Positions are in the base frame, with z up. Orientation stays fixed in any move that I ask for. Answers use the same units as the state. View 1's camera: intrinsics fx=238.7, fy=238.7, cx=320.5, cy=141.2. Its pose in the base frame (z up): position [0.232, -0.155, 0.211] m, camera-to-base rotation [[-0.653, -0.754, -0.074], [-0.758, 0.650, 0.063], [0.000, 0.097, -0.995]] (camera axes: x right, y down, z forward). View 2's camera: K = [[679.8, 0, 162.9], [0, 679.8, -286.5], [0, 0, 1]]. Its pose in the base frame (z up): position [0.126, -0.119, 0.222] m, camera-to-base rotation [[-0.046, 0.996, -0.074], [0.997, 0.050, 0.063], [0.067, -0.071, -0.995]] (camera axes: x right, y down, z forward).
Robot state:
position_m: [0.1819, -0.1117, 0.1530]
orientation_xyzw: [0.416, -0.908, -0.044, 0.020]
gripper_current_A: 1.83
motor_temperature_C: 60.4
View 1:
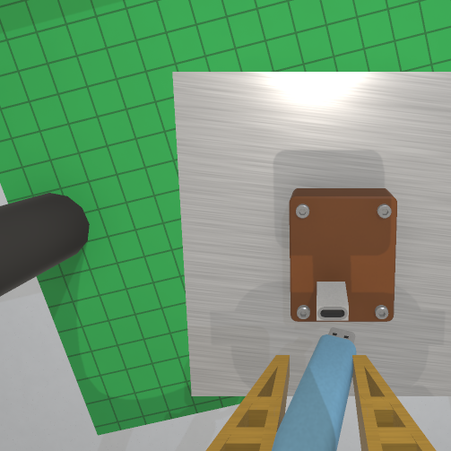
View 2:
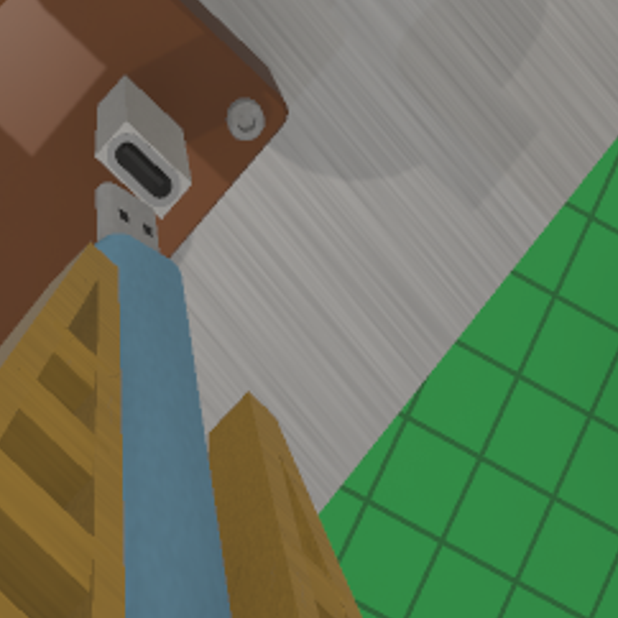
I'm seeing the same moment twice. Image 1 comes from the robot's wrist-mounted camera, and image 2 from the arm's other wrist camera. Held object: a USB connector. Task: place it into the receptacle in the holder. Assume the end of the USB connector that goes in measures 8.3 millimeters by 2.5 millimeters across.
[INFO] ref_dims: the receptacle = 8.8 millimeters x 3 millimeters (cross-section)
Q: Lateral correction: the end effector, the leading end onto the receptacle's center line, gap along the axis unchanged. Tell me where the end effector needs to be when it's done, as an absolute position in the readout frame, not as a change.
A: [0.1834, -0.1093, 0.1530]

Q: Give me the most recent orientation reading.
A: [0.416, -0.908, -0.044, 0.020]
